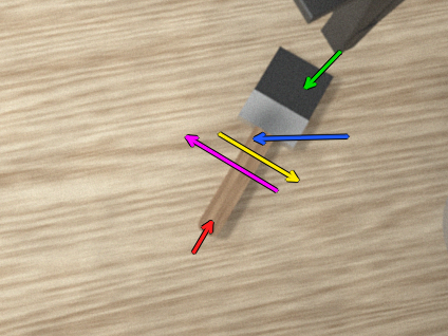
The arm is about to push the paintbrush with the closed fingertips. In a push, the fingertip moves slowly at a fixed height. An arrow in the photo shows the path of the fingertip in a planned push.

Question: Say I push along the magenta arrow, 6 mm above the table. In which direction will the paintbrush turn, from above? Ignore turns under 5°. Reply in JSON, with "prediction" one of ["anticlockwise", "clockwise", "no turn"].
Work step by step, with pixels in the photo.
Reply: The push goes from (276, 190) to (187, 137).
In the photo, it goes mostly left.
The center of mass is at (267, 127).
The push's line passes below the center of mass.
Pushing left, below the center of mass, turns it clockwise.
Answer: {"prediction": "clockwise"}
